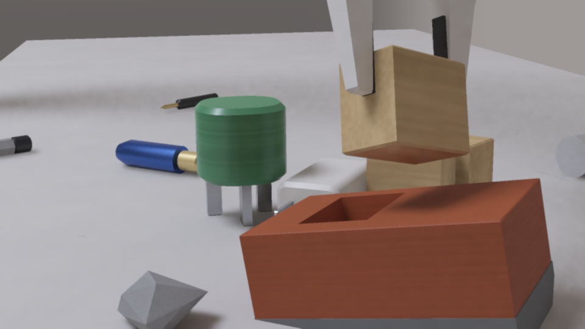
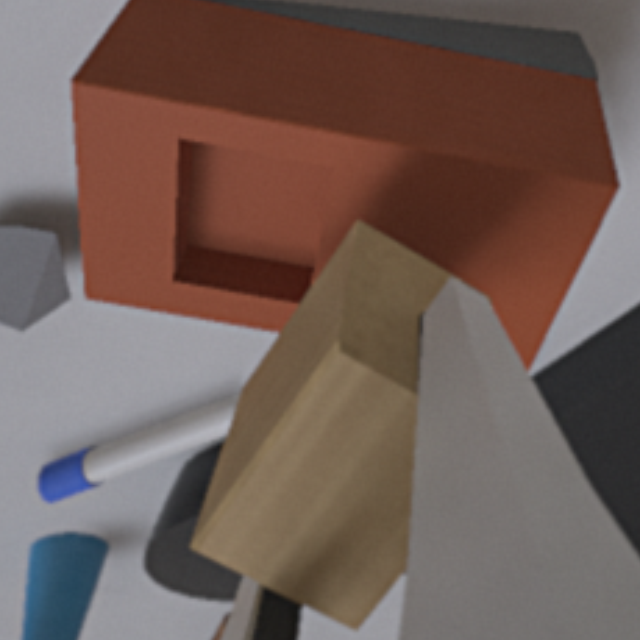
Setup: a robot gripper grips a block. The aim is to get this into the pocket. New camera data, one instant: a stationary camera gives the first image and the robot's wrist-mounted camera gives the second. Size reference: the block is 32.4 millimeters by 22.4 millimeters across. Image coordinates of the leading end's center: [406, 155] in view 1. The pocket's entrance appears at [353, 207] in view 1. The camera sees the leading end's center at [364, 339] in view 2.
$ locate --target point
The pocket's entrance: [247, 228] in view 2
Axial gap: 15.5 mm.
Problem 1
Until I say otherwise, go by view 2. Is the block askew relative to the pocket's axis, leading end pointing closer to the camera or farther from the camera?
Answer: farther

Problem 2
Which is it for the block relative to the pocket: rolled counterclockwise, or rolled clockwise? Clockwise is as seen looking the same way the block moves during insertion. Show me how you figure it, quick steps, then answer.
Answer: Across its leading end, its midline runs from [304, 305] to [424, 373]
Matched to the pocket, that would run from [295, 326] to [433, 352]
So it's rolled about 21° clockwise
Final answer: clockwise

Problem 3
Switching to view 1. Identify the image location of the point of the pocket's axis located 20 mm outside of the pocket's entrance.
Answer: [342, 146]

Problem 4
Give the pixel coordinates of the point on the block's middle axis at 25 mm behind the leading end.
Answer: [402, 75]

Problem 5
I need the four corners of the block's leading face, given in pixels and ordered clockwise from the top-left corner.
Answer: [345, 155], [396, 144], [466, 154], [415, 164]

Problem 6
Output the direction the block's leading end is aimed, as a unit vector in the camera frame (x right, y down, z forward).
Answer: [0.02, 0.99, -0.17]

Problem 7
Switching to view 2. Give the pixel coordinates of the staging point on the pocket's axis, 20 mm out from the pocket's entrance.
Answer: [214, 335]

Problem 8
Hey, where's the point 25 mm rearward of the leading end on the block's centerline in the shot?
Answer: [350, 469]

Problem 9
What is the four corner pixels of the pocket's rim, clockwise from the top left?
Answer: [178, 137], [334, 167], [307, 305], [172, 281]

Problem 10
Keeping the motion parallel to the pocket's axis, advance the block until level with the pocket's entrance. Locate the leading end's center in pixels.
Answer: [375, 257]

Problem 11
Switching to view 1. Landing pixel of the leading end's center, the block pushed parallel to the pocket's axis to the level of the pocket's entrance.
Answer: [414, 204]

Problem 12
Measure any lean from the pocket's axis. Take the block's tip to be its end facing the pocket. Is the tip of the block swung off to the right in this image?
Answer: No.
